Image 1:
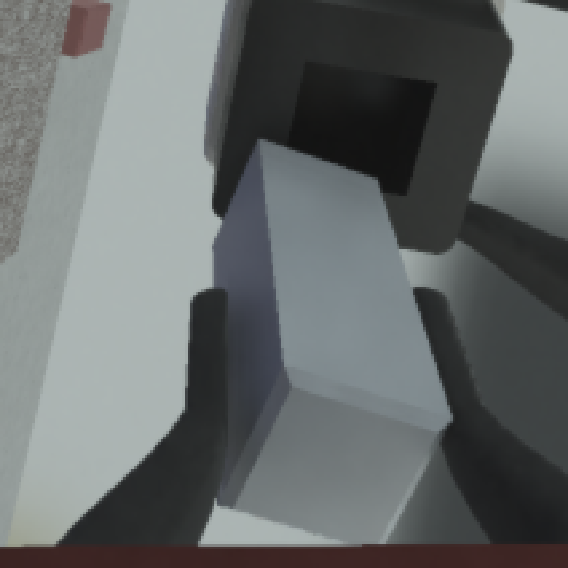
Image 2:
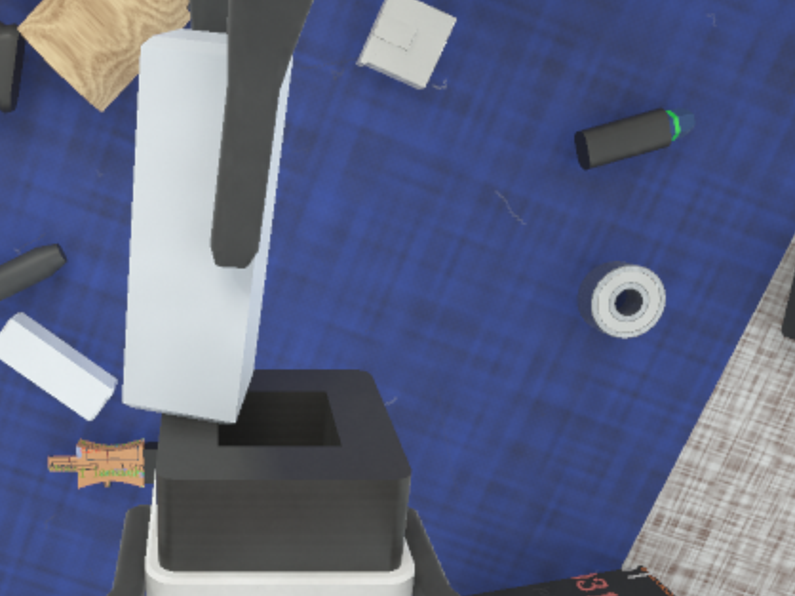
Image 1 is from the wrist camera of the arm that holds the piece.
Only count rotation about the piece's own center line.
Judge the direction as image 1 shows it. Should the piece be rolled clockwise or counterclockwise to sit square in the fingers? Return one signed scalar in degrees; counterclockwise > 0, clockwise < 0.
21

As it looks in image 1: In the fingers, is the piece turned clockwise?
yes

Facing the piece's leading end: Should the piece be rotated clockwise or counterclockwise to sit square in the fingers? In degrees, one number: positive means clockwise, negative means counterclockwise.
21

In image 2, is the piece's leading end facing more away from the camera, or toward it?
away

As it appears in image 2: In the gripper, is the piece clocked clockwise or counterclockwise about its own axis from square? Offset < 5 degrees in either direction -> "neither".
clockwise
